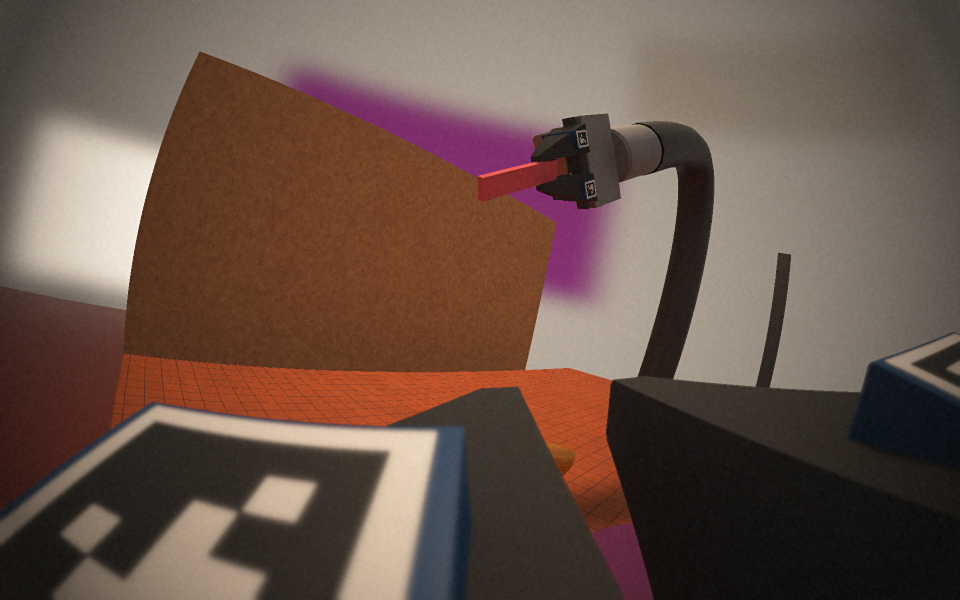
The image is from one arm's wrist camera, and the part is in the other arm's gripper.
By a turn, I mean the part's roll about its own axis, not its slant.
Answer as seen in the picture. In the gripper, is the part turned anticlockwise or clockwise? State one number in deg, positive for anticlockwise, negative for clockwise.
-19
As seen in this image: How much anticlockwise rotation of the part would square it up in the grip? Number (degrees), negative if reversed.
19
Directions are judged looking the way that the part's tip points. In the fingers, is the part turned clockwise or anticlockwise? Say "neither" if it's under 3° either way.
Anticlockwise
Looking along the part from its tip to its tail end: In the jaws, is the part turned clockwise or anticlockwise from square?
Clockwise
